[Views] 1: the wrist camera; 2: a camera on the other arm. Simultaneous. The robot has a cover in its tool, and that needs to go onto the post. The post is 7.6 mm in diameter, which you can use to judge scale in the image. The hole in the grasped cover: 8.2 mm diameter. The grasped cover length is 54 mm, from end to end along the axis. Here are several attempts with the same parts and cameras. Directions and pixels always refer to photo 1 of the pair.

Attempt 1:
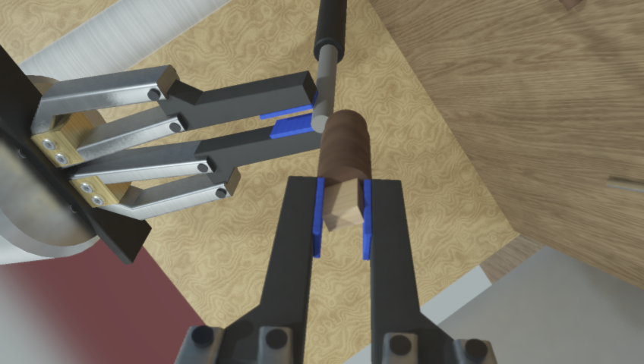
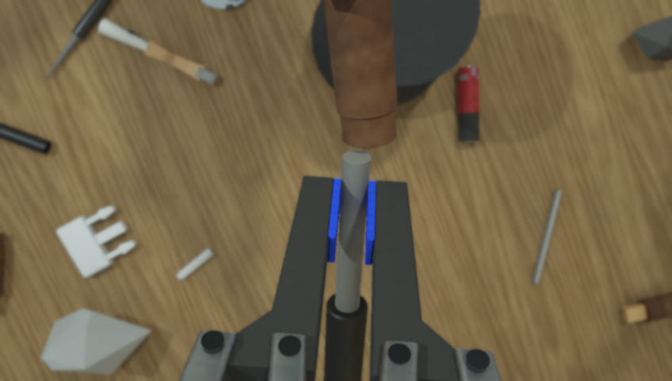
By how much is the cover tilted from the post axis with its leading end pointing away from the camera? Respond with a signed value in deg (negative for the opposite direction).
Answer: +9

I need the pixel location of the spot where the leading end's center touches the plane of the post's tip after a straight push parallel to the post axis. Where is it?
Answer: [346, 125]

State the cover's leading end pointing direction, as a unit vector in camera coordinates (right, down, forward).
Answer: [0.05, -0.52, 0.85]

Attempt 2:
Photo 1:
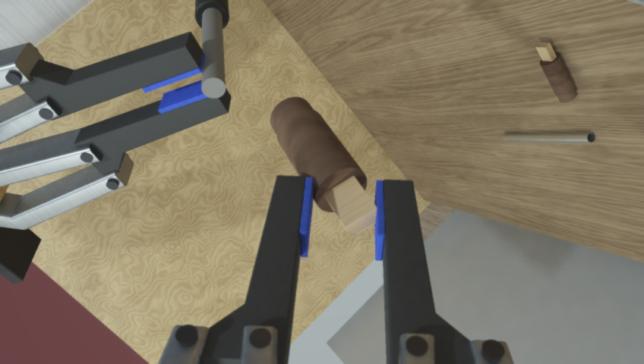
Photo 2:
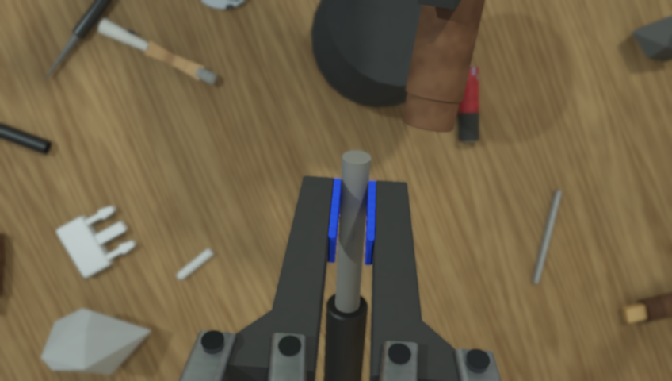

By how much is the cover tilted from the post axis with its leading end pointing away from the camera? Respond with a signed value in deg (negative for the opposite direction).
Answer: -1

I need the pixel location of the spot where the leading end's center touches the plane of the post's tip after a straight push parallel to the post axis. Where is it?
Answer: [290, 112]

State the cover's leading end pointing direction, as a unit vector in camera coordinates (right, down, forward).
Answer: [-0.40, -0.61, 0.68]

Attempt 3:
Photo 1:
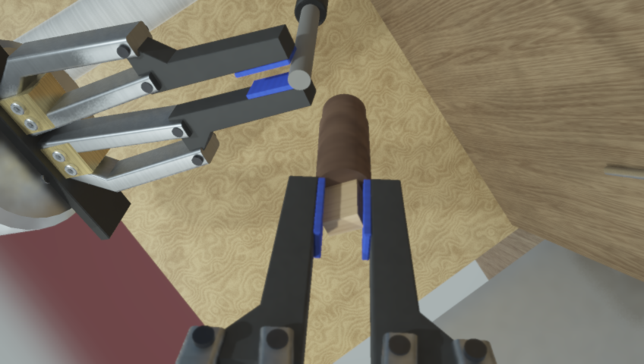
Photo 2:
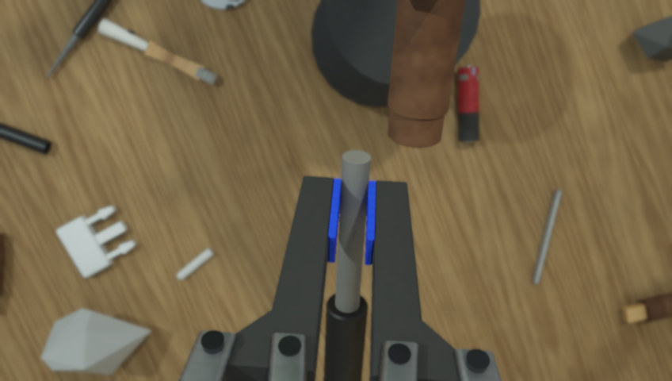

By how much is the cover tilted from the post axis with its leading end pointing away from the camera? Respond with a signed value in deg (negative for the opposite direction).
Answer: 0

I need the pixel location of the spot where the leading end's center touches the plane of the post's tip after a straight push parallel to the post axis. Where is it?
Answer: [344, 108]

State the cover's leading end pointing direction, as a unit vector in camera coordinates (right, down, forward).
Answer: [0.04, -0.65, 0.76]

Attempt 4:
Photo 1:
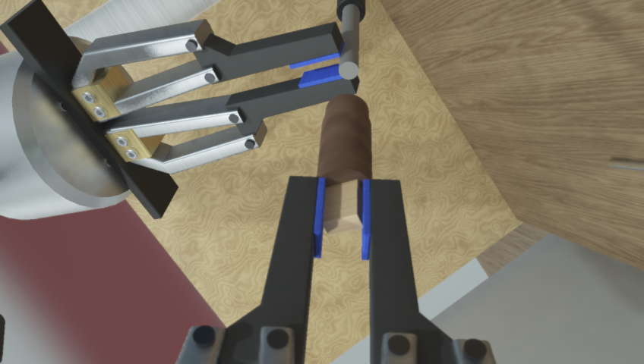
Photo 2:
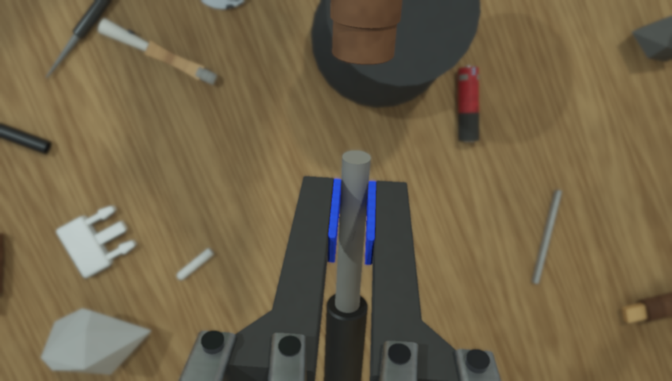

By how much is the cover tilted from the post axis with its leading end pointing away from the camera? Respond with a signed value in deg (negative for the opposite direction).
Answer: 0

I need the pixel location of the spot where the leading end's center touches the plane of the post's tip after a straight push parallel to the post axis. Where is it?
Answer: [348, 70]

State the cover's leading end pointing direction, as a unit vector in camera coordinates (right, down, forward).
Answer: [0.06, -0.65, 0.76]

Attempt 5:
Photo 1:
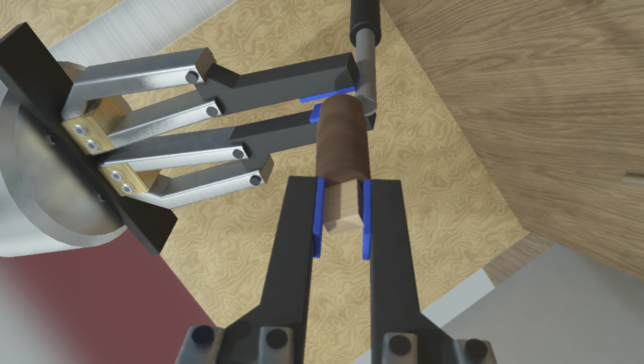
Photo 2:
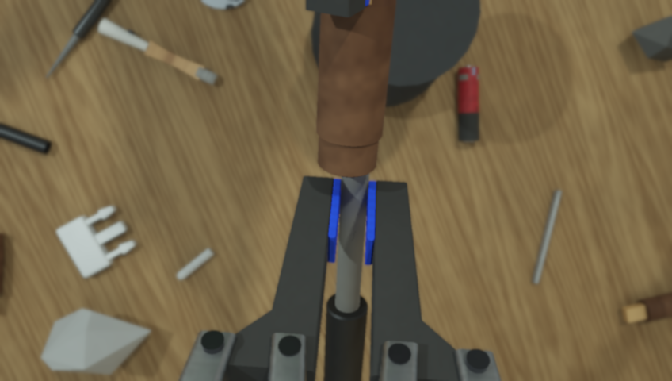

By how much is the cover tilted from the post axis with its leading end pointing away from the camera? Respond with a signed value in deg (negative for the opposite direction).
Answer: 0

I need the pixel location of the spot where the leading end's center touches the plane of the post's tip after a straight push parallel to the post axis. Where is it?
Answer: [341, 108]

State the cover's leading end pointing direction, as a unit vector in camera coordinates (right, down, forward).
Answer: [0.01, -0.65, 0.76]

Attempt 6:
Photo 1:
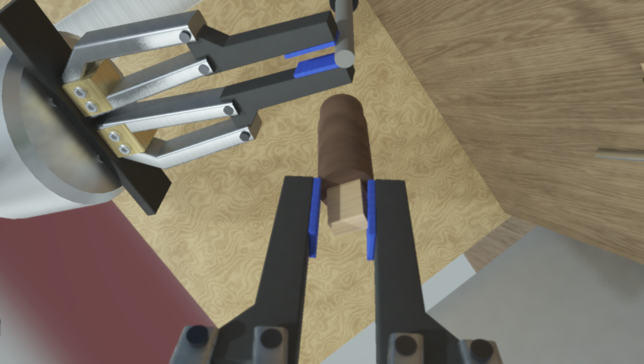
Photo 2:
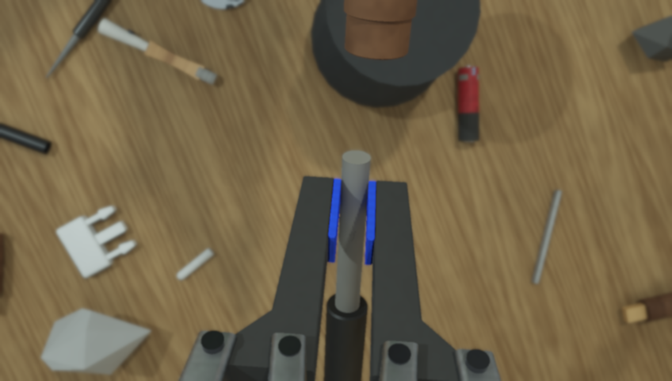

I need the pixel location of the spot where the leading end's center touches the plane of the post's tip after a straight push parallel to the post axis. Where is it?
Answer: [341, 67]

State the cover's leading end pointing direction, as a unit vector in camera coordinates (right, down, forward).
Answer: [-0.01, -0.65, 0.76]
